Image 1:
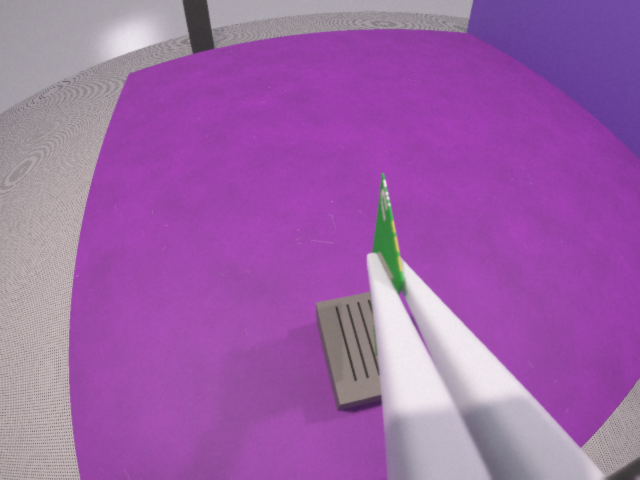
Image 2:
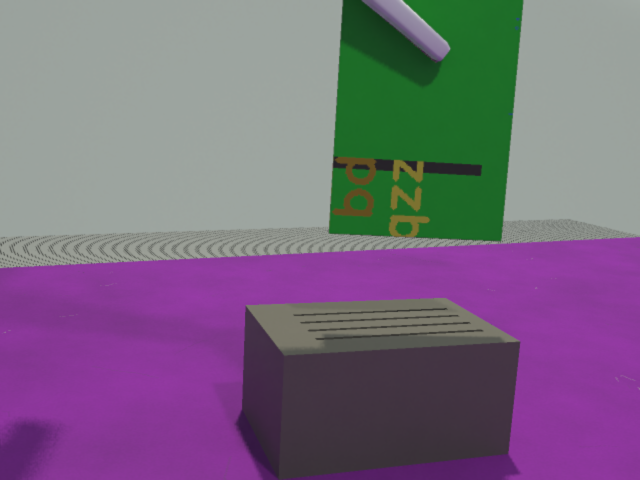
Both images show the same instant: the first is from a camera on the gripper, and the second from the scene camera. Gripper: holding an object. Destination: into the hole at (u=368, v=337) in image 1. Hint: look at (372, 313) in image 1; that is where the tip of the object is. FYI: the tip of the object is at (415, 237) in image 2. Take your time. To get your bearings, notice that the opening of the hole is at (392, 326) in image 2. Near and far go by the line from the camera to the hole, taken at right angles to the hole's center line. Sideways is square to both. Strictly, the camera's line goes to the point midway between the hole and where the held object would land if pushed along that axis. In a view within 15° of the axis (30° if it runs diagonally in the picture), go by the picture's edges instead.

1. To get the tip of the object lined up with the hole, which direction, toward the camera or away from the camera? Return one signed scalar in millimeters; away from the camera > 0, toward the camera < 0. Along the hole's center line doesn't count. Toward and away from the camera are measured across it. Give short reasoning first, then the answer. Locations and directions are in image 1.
Image 1: leading end at (372, 313), hole at (368, 337)
Image 2: leading end at (415, 237), hole at (392, 326)
Let g be the gap along the axis, d the offset away from image 1's camera, and s the offset to the right in image 1
s ≈ -3.1 mm
In image 1 it looks 14.5 mm out along the axis: 0.36 g + 0.93 d + 0.02 s = 14.5
In image 2 it looks 27.7 mm out along the axis: 0.96 g - 0.06 d - 0.29 s = 27.7
Solving: g = 28.2 mm, d = 4.7 mm
So: -4.7
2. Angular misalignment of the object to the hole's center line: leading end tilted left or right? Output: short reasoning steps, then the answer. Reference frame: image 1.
Leading end at (372, 313)
50 mm back along its center line: (382, 269)
If it were straight, that would be at (388, 270)
The difference has a component of 5.7 px left
At about 2.11 px/mm, that's 5.7 / 2.11 = 2.7 mm
Its tail end leans asin(2.7 / 50) = 3° that way, so its leading end points right
So: right
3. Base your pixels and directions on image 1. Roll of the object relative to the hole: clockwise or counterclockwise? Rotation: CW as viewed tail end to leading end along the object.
clockwise
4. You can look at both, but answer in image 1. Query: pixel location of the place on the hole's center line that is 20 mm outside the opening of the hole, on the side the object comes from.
(373, 326)
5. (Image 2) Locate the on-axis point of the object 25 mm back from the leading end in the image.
(422, 155)
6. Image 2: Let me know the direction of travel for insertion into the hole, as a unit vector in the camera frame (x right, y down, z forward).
[-0.05, 0.98, 0.19]
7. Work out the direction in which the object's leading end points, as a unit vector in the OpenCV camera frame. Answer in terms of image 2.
[-0.06, 0.99, 0.14]
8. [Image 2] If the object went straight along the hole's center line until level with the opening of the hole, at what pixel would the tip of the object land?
(409, 326)
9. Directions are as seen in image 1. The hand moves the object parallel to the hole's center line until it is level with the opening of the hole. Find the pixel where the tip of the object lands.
(366, 329)
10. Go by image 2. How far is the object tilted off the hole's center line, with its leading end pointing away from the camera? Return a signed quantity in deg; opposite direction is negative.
-3
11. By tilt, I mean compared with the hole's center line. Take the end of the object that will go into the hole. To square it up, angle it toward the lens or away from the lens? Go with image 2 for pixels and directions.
Away from the lens
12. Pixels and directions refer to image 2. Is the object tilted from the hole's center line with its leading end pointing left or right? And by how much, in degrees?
0°
